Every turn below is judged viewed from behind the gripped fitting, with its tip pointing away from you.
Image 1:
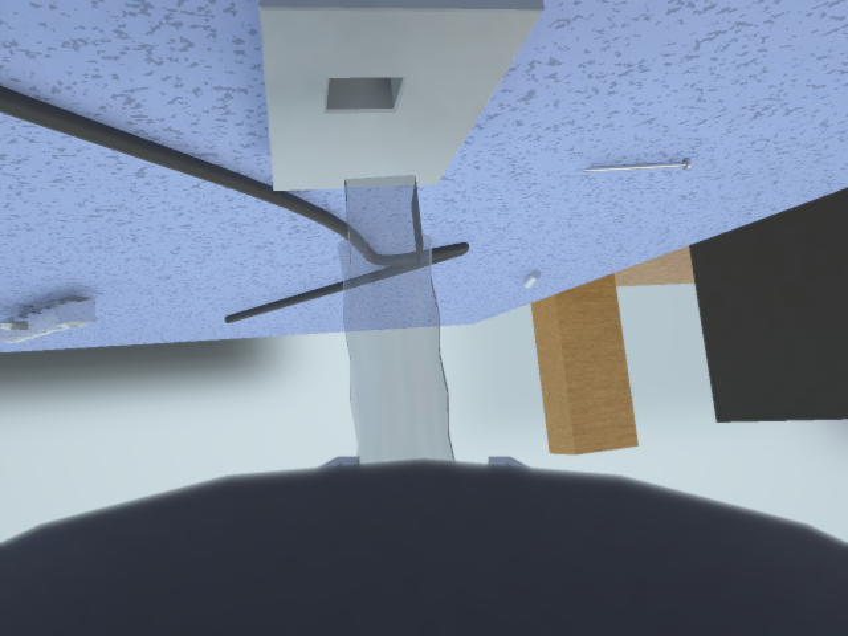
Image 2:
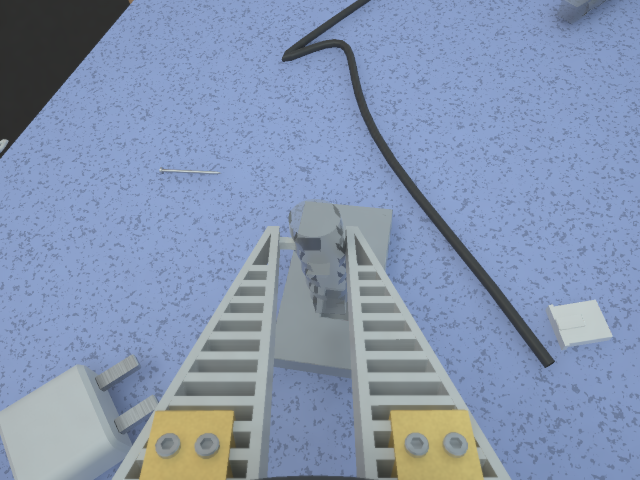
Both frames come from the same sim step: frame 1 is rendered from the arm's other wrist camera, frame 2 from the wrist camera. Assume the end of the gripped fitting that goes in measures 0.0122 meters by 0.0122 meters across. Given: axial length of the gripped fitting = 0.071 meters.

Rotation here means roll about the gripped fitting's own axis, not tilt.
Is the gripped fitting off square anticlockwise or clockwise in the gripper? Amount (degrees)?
5° clockwise
